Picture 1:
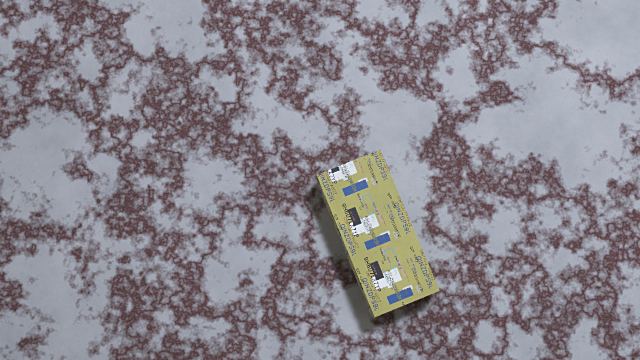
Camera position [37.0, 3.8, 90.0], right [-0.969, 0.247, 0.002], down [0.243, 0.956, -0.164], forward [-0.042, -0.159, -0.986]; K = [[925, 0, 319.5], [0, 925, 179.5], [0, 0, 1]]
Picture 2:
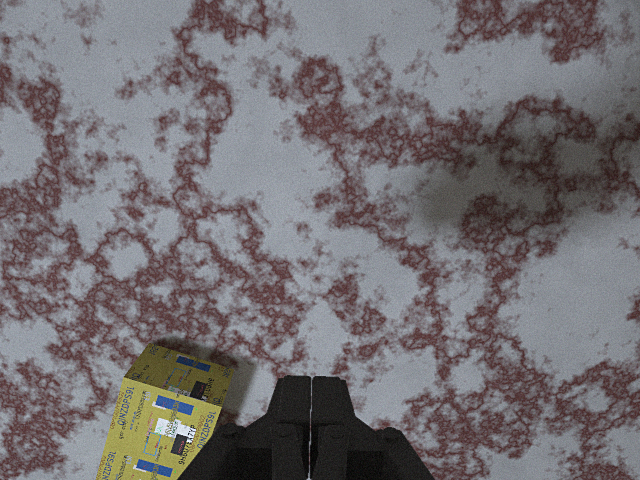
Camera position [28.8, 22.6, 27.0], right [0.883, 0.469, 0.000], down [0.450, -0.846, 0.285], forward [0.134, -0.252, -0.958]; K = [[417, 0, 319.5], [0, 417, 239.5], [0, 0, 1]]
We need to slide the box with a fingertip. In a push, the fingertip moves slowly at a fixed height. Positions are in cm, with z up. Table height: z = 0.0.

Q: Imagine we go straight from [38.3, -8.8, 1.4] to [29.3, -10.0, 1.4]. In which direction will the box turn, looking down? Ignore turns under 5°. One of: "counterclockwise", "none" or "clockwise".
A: clockwise
